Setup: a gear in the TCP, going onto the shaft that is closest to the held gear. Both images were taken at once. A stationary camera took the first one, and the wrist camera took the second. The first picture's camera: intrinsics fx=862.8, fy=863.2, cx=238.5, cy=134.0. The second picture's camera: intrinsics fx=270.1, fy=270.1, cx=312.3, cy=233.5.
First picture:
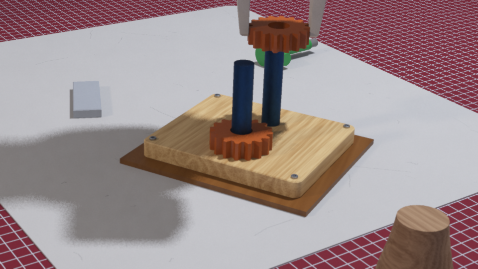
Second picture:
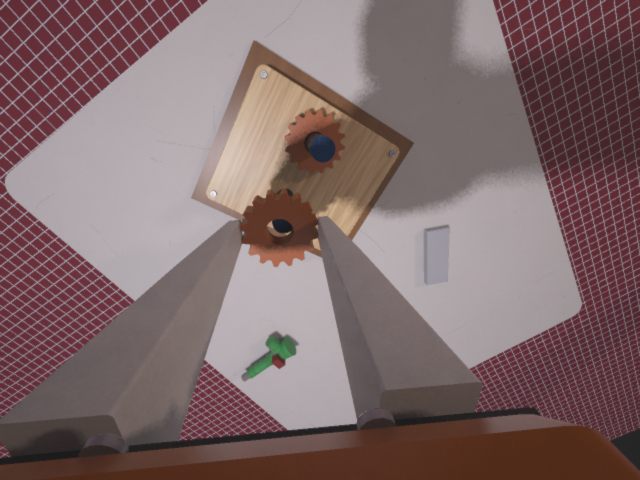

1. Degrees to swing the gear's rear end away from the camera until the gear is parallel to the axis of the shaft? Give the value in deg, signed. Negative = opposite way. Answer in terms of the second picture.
1.0
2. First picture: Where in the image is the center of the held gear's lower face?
(278, 42)
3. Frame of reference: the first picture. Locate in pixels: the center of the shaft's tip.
(275, 43)
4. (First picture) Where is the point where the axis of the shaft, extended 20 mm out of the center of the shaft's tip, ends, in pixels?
(276, 13)
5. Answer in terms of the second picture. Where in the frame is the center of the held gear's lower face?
(280, 224)
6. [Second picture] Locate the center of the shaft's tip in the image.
(283, 223)
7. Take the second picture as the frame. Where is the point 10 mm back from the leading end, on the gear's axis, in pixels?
(279, 231)
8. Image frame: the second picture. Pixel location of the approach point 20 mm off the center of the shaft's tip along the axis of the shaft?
(282, 237)
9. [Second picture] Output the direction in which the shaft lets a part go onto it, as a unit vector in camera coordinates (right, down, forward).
[-0.08, -0.38, 0.92]
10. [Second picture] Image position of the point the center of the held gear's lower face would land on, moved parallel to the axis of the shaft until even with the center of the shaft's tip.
(280, 224)
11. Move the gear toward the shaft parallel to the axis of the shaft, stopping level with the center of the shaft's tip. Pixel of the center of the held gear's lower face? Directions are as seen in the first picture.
(278, 43)
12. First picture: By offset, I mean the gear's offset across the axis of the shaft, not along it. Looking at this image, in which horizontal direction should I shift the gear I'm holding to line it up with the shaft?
To the left.
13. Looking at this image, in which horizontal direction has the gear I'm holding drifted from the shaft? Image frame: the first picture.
To the right.
